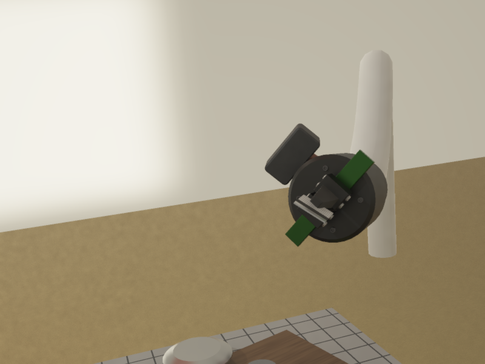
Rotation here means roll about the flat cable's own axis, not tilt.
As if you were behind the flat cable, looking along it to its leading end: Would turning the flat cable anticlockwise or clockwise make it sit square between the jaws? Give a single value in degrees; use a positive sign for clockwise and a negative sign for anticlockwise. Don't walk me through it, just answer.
-10.2

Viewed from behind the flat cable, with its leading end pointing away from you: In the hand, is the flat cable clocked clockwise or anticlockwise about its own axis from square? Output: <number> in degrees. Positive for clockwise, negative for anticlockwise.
+10.2

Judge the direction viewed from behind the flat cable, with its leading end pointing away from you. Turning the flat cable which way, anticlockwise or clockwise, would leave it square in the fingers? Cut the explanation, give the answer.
Anticlockwise

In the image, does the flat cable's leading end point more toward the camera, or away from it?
Toward

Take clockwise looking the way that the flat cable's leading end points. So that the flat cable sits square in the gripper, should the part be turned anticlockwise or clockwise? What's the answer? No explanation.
Anticlockwise
